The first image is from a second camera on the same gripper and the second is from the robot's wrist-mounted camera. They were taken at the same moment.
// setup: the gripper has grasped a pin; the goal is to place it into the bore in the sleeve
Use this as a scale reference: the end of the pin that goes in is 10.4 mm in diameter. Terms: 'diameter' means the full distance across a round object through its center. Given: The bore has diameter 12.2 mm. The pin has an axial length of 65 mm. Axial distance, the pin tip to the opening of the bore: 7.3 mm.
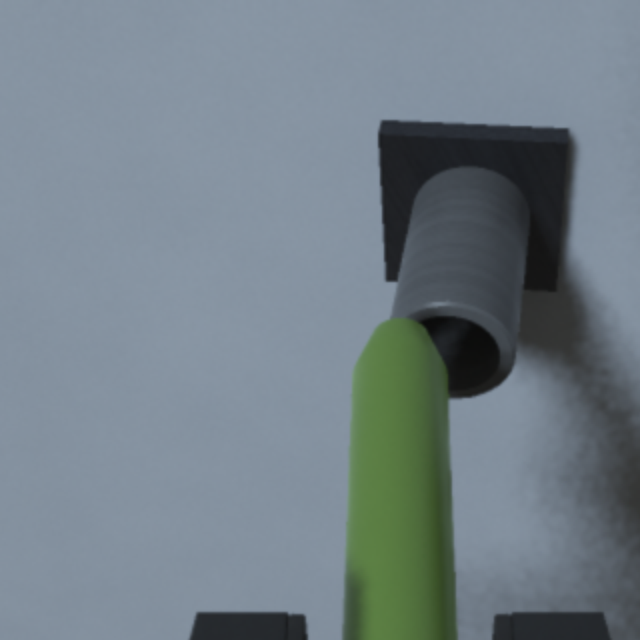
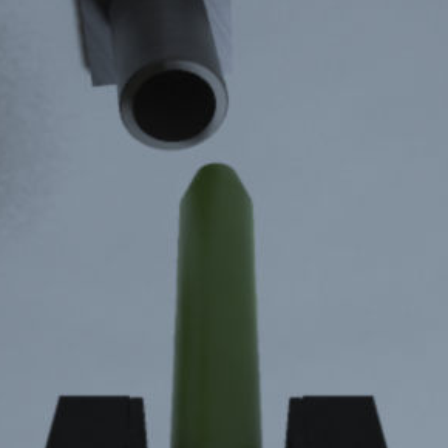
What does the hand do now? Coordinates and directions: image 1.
Tilt the pin's back end 7° left and 3° farther from the camera, pivoting on its leading end. Move the pin 6.0 mm right and 7.6 mm farther from the camera. Then slide it straight in.

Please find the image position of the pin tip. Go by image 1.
(399, 340)

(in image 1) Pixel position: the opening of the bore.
(449, 354)

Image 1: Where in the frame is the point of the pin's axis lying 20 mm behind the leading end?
(399, 468)

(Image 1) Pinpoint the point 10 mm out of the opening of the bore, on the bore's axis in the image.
(440, 413)

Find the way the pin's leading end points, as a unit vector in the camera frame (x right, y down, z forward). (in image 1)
[0.00, -0.72, 0.69]

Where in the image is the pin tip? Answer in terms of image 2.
(216, 180)

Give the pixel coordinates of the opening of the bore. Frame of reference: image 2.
(174, 106)

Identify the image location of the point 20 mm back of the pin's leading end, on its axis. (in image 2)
(216, 279)

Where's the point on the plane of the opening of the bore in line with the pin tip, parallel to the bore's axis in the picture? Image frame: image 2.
(209, 151)

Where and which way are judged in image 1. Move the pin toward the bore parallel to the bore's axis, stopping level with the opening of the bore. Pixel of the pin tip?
(408, 298)

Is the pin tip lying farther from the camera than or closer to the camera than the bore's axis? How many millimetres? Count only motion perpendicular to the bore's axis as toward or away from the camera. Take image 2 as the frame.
8.9 mm farther

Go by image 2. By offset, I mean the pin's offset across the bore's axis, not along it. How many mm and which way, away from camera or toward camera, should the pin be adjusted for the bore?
8.9 mm toward the camera.
